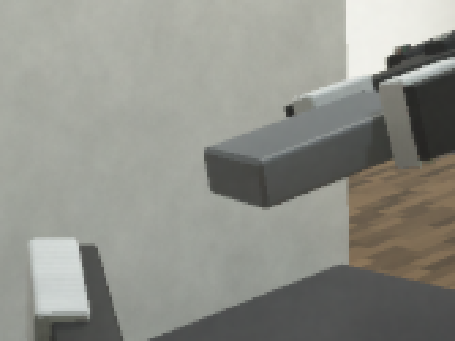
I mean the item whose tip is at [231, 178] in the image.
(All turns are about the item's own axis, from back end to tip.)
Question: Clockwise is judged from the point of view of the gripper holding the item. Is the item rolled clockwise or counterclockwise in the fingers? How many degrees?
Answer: Counterclockwise, 11.1°
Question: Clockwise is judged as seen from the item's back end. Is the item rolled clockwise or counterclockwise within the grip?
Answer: Counterclockwise
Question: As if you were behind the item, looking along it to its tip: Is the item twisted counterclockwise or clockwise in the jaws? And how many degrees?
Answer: Counterclockwise, 11.1°
